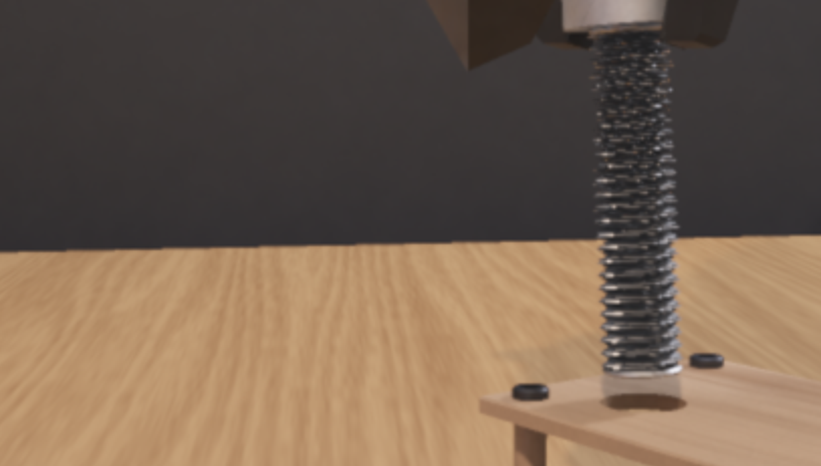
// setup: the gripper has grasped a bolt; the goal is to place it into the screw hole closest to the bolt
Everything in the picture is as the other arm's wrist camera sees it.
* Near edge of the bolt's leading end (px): (641, 379)
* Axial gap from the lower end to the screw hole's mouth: 0.0043 m

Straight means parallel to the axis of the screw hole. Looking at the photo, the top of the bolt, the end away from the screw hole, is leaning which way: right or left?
left

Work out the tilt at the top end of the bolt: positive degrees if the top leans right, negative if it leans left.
-3°

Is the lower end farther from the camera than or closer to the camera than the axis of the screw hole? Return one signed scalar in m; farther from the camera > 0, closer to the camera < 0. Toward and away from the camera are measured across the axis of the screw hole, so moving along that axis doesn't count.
0.0009

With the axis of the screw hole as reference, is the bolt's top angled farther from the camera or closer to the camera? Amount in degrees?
3° farther
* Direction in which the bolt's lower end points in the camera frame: [0.06, 0.99, 0.12]
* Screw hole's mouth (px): (643, 402)
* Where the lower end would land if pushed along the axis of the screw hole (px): (641, 401)
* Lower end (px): (642, 372)
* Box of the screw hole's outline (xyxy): [600, 392, 687, 412]
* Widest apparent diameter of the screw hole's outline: 87 px
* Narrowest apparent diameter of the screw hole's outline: 20 px
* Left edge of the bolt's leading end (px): (602, 373)
